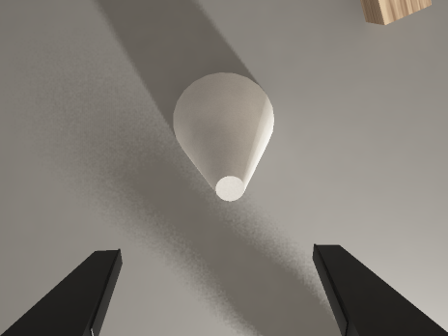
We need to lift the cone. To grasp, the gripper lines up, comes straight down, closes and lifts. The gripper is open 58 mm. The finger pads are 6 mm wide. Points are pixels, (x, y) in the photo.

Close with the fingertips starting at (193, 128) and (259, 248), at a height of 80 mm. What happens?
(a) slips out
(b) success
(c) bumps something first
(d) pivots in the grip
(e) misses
e
